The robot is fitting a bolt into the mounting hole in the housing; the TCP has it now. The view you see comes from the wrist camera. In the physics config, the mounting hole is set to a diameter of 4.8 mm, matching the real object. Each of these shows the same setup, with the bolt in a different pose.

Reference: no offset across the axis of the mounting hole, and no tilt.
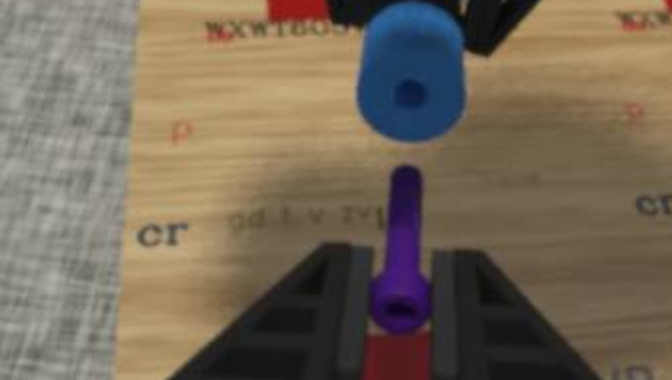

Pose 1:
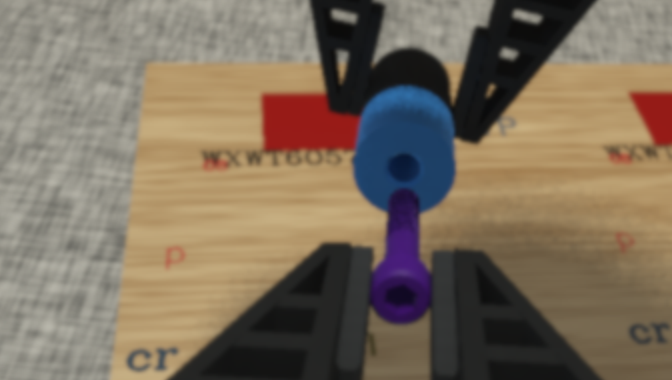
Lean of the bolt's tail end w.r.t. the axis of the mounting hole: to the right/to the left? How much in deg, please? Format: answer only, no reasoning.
0°

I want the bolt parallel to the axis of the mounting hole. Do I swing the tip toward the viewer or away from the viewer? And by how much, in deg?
3° toward

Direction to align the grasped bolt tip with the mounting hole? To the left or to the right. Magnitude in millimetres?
0.2 mm left

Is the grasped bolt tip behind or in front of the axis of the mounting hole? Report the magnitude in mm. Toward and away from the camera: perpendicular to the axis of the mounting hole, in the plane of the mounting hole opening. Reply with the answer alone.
6.4 mm in front
